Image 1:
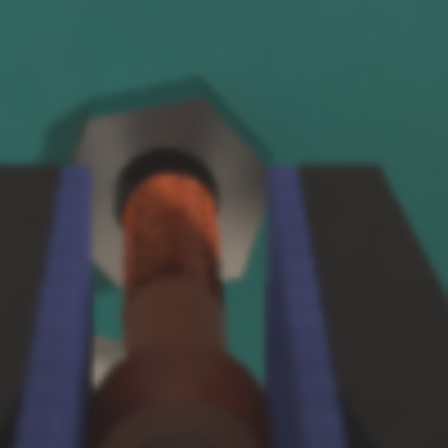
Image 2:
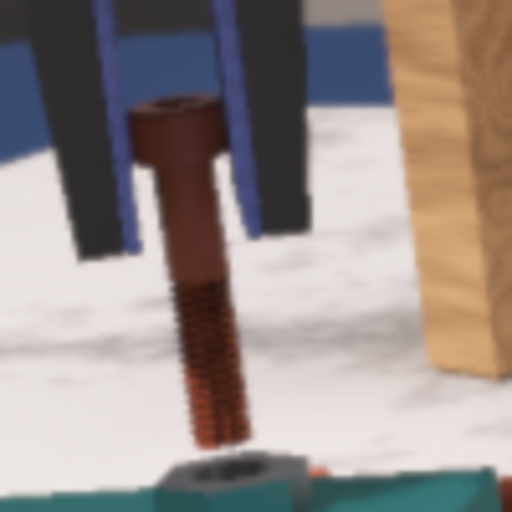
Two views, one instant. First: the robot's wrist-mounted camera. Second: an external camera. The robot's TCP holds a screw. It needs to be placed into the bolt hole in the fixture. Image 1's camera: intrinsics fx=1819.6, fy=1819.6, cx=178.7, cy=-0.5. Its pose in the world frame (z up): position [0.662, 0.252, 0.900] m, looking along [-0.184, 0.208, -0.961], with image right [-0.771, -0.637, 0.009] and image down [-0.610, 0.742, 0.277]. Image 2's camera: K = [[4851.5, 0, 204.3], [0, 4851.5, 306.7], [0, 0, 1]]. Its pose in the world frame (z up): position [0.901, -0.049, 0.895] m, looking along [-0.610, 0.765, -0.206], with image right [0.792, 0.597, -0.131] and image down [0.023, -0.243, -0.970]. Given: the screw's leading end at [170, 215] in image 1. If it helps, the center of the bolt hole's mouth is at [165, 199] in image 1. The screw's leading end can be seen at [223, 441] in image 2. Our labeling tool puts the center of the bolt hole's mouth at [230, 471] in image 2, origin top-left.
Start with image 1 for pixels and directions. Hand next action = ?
It's lined up and straight, so slide it straight in.
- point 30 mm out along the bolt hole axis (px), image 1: [167, 428]
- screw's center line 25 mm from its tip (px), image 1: [177, 407]
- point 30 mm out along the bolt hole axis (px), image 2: [187, 150]
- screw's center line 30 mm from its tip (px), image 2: [176, 120]
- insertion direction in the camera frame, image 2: [0.13, 0.97, 0.21]
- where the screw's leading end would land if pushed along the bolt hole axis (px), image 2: [227, 471]
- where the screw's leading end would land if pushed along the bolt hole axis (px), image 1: [169, 198]
